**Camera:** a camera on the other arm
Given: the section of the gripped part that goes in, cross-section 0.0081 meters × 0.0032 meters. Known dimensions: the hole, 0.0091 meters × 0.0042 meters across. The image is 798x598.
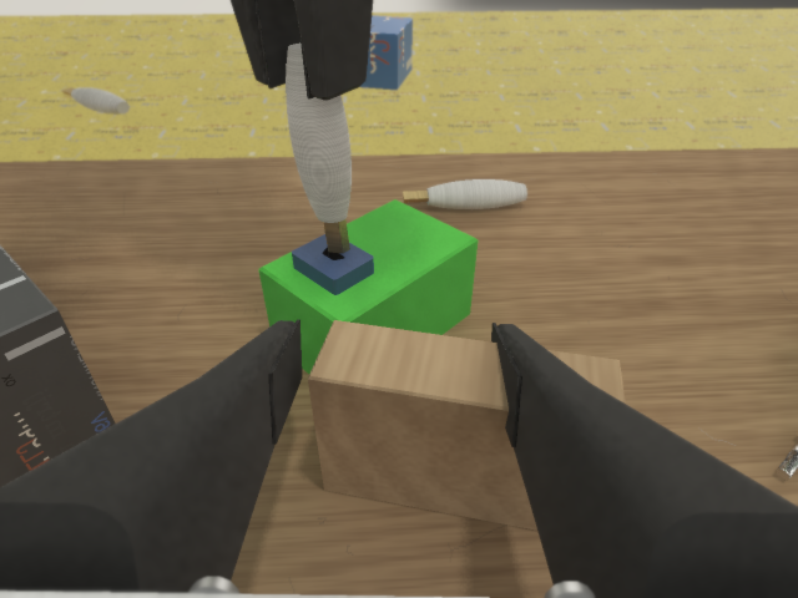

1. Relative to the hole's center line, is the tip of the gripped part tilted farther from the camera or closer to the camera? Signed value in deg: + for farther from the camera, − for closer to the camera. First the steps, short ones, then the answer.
Tip at (337, 250)
30 mm back along its center line: (324, 165)
If it were straight, that would be at (330, 167)
The difference has a component of 2.8 px farther from the camera
At about 1.49 px/mm, that's 2.8 / 1.49 = 1.9 mm
Its rear end leans asin(1.9 / 30) = 4° that way, so its tip points closer to the camera
Answer: -4

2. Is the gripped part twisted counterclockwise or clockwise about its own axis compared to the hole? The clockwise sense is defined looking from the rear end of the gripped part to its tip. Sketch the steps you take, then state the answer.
Across its tip, its midline runs from (326, 249) to (348, 251)
Matched to the hole, that would run from (329, 246) to (345, 254)
So it's rolled about 25° counterclockwise
Answer: counterclockwise

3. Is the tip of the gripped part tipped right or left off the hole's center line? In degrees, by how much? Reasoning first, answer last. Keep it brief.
Tip at (337, 250)
30 mm back along its center line: (324, 165)
If it were straight, that would be at (330, 167)
The difference has a component of 6.3 px left
At about 3.35 px/mm, that's 6.3 / 3.35 = 1.9 mm
Its rear end leans asin(1.9 / 30) = 4° that way, so its tip points right
Answer: right, 4 deg

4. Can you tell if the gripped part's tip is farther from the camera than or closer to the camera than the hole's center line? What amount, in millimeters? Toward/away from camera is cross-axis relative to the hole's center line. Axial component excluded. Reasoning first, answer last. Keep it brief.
Tip at (337, 250), hole at (332, 254)
Gap along the axis ≈ 0.5 mm
Pushed straight in, it lands at (337, 251)
Its miss has a component of 2.3 px farther from the camera
Scale that way ≈ 1.7 px/mm
Offset = 2.3 / 1.7 = 1.4 mm
Answer: farther, 1.4 mm
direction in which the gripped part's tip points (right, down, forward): [0.07, 0.80, 0.59]
